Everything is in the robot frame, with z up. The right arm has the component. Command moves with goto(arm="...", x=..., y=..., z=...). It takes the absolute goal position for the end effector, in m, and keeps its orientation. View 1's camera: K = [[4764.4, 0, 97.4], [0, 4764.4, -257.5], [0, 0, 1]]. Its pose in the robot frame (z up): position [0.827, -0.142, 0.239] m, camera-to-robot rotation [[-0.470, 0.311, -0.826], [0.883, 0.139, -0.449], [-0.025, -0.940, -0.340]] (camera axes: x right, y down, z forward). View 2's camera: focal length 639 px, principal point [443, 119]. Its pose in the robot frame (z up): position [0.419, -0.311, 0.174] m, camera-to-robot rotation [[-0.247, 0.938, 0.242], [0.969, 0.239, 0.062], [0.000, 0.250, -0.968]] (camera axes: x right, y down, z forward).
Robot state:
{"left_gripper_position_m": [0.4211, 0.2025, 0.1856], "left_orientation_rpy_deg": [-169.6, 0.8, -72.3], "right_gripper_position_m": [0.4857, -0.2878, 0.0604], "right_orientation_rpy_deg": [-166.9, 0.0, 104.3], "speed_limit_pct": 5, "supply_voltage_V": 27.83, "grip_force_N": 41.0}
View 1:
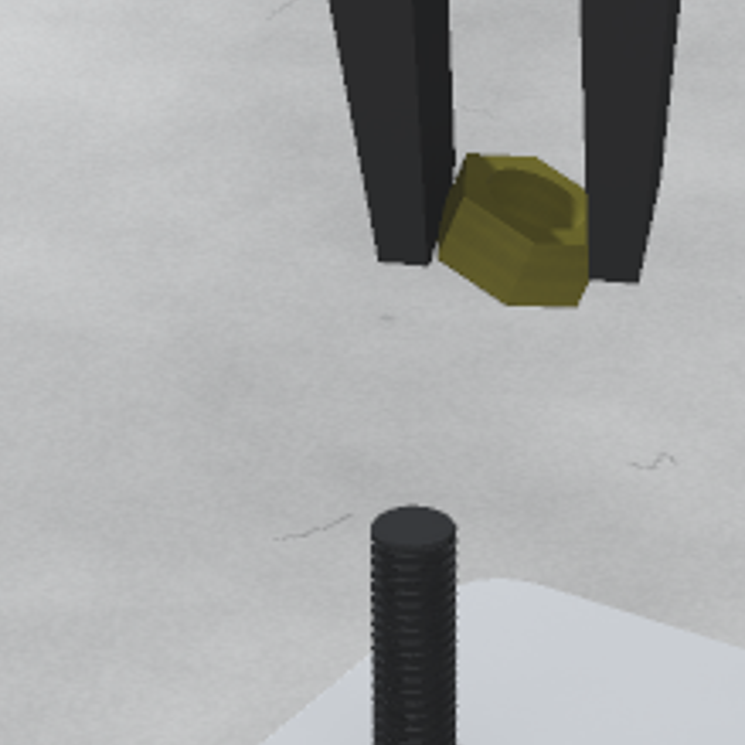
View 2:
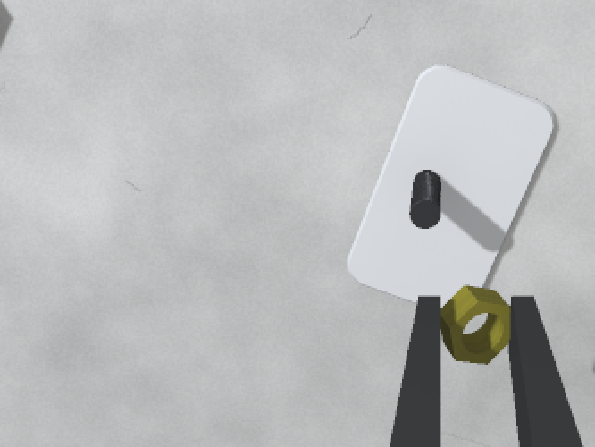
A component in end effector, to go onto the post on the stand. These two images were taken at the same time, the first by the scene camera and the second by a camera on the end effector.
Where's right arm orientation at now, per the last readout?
[-166.9, 0.0, 104.3]

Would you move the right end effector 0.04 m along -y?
goto(arm="right", x=0.4857, y=-0.3278, z=0.0604)
